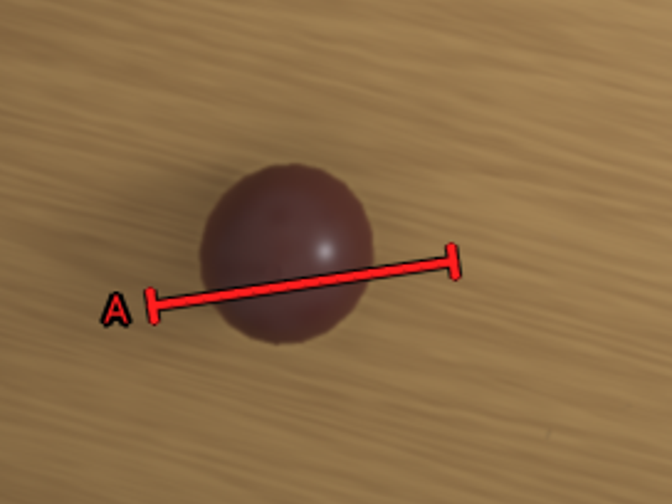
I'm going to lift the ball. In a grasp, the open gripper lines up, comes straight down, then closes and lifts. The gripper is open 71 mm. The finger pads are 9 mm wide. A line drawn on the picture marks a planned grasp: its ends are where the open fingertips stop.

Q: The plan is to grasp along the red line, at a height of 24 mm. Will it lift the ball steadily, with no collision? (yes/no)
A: yes
